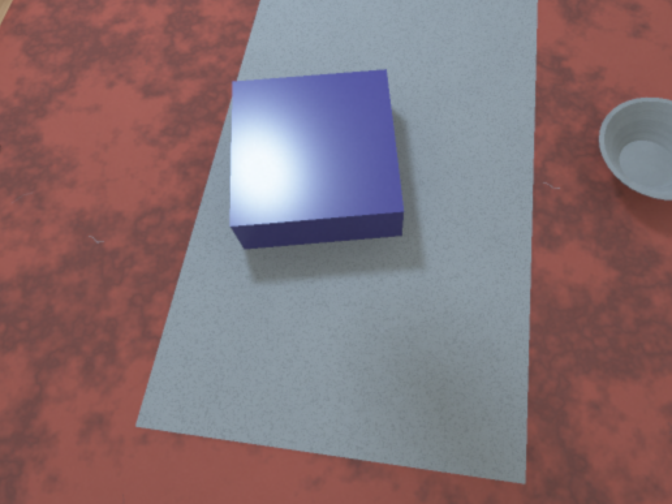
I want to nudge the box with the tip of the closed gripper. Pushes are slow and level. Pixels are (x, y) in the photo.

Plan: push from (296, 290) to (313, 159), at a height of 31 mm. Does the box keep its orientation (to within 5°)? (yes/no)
yes
